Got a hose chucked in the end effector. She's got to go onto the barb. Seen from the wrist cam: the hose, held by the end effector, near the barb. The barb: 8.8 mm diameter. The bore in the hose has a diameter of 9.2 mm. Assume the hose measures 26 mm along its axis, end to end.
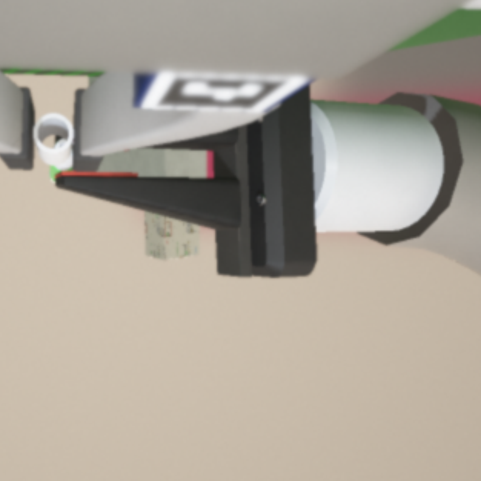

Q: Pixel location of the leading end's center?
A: (54, 148)
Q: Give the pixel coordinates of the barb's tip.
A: (65, 148)
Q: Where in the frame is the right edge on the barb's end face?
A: (74, 148)
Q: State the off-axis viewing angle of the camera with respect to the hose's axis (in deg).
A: 10
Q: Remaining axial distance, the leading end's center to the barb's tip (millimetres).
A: Hard to tell when looking along the axis: roughly 0 to 13 mm. A side view would settle it.
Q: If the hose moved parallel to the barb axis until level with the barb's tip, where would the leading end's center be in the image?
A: (54, 153)
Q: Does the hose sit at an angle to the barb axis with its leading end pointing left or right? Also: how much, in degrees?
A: 2 degrees right
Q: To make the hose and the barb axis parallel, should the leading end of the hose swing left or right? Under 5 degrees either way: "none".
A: none
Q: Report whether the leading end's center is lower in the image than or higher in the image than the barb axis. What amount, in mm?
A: 1.8 mm lower
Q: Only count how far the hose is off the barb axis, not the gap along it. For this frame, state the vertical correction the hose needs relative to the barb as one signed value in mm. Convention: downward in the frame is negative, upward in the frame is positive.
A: +1.8 mm
